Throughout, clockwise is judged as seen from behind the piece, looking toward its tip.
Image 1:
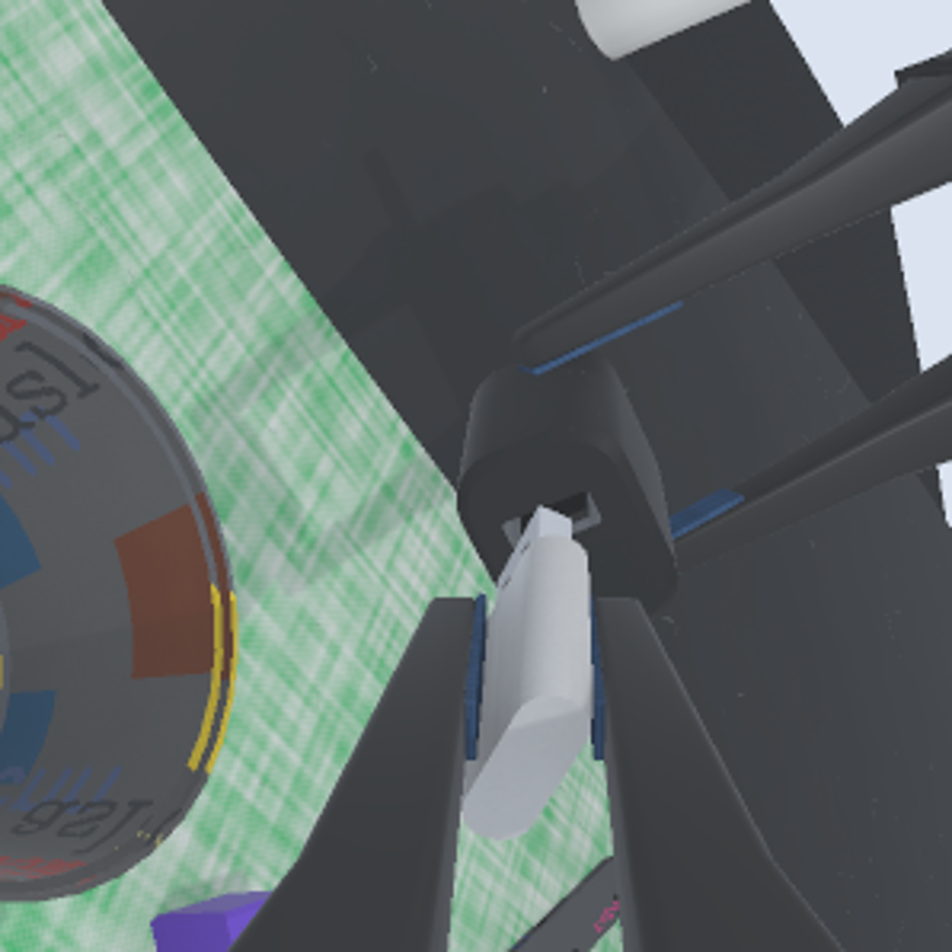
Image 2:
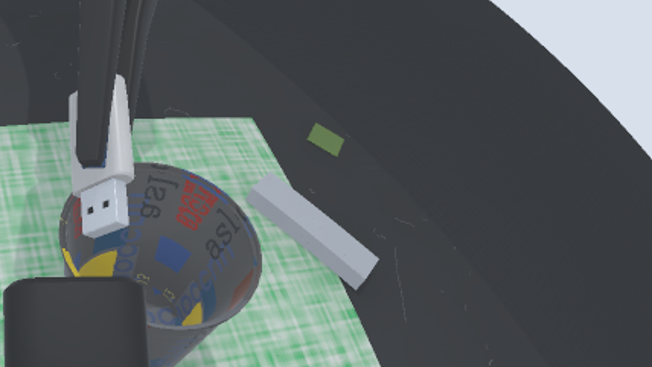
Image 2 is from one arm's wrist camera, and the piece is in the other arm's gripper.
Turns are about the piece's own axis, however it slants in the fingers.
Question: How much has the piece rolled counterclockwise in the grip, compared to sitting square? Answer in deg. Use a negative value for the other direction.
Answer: -26
